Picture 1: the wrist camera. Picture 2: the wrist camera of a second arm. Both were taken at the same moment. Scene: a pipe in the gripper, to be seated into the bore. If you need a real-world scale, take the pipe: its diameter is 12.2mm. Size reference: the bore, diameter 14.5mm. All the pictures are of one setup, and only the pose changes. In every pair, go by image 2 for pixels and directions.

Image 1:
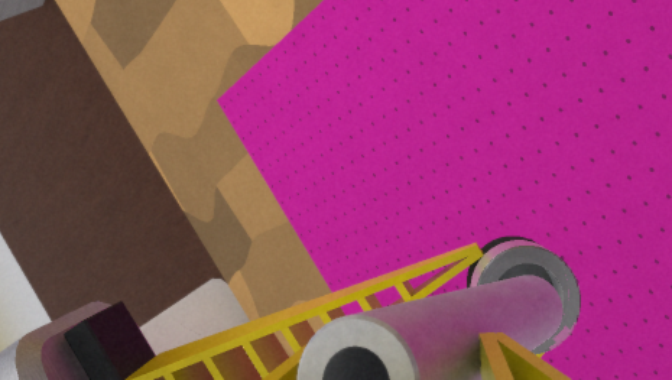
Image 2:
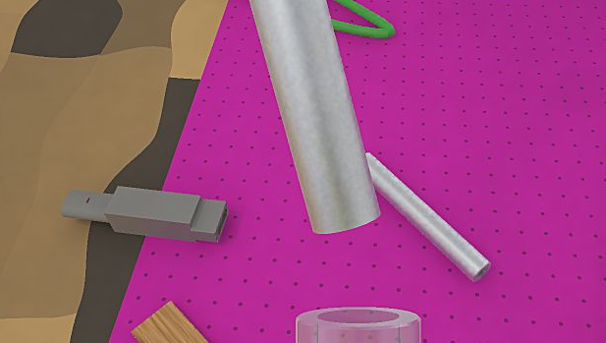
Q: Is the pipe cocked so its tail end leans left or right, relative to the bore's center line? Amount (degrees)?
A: left, 14°
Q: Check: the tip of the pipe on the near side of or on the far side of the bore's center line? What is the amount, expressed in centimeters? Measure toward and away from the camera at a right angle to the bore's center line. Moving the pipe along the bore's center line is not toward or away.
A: near side, 0.13 cm
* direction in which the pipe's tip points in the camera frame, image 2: [0.25, 0.96, 0.16]

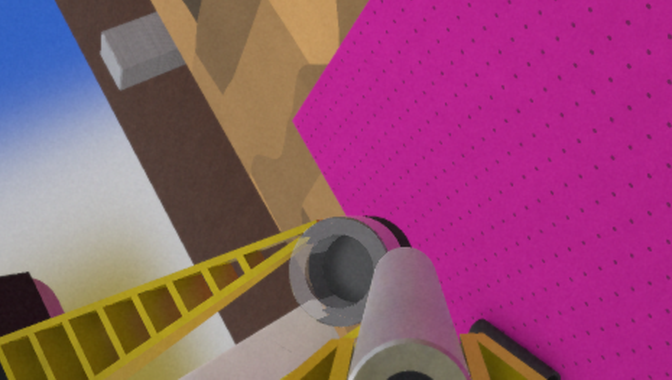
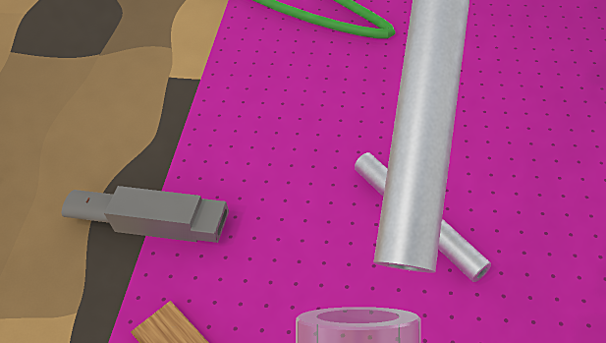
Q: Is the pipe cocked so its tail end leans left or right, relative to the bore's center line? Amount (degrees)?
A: right, 9°
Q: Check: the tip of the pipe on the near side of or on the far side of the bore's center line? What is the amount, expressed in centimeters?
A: far side, 1.26 cm
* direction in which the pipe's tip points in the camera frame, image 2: [-0.16, 0.96, -0.21]

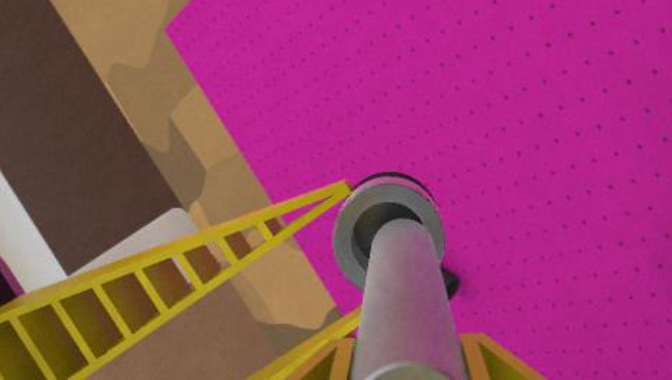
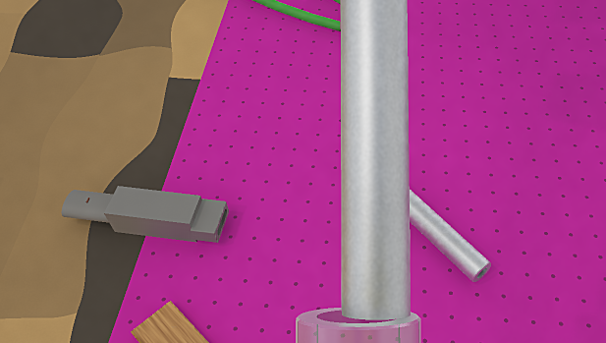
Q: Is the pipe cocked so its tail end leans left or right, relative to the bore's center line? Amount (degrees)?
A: 0°
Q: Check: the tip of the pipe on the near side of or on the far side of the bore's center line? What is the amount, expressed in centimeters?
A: far side, 0.12 cm
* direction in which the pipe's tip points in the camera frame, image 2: [0.00, 1.00, -0.07]

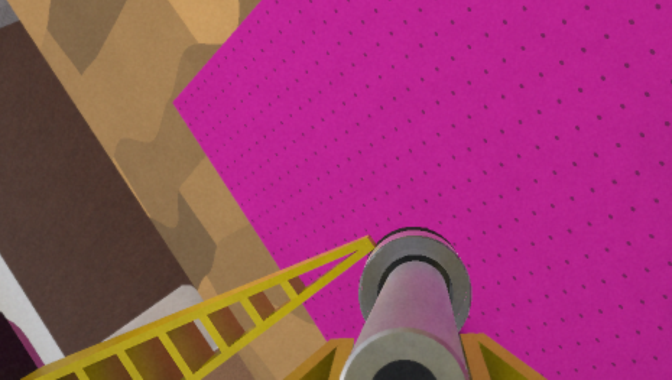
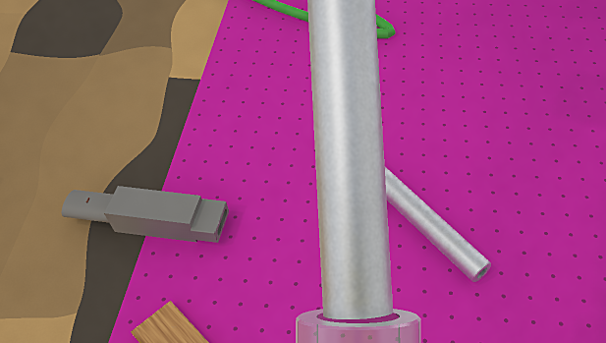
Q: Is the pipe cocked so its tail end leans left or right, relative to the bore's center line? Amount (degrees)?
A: left, 3°
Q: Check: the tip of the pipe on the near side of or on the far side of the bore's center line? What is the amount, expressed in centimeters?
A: 0.00 cm
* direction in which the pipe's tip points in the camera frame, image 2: [0.05, 1.00, -0.07]

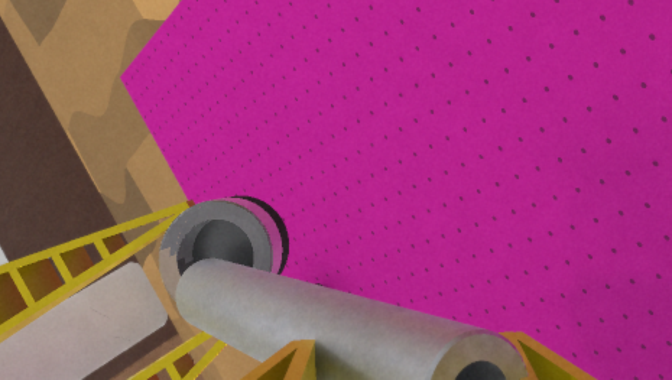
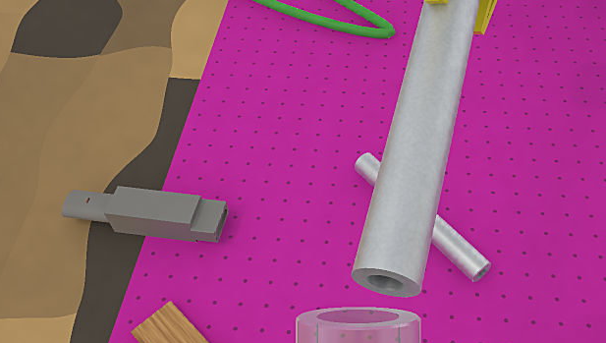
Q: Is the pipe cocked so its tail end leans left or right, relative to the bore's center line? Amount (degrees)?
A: right, 14°
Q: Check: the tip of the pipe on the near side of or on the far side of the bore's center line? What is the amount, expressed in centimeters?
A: near side, 0.25 cm
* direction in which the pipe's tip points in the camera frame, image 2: [-0.25, 0.85, -0.47]
